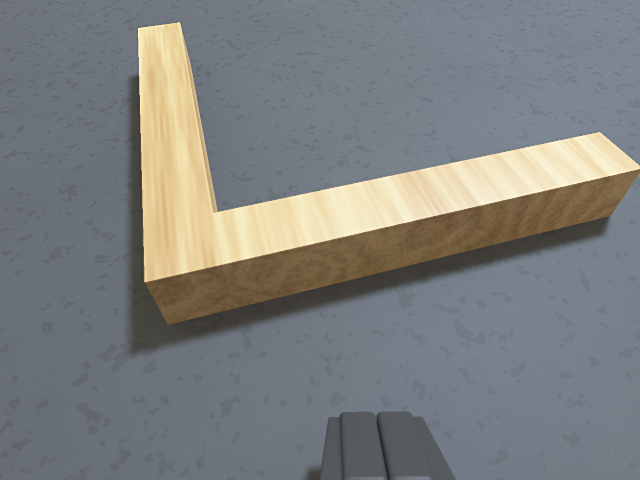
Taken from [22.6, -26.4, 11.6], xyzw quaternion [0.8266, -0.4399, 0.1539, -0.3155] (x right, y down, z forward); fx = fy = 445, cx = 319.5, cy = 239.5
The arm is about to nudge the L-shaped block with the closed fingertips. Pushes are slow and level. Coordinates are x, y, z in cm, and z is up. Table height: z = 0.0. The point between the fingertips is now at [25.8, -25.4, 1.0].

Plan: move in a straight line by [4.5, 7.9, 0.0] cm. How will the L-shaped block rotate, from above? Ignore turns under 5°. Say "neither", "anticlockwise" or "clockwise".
clockwise

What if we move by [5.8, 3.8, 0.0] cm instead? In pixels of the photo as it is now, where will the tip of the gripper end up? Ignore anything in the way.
[364, 217]

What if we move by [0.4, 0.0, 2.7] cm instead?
[397, 371]
